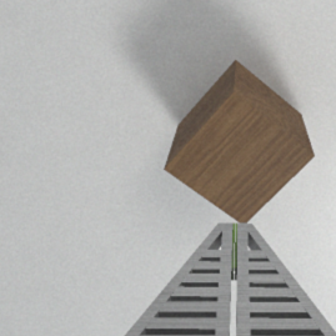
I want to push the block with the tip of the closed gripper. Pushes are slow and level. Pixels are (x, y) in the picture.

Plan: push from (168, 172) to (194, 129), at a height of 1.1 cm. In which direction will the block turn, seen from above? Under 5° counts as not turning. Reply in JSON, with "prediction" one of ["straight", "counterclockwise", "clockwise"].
{"prediction": "clockwise"}
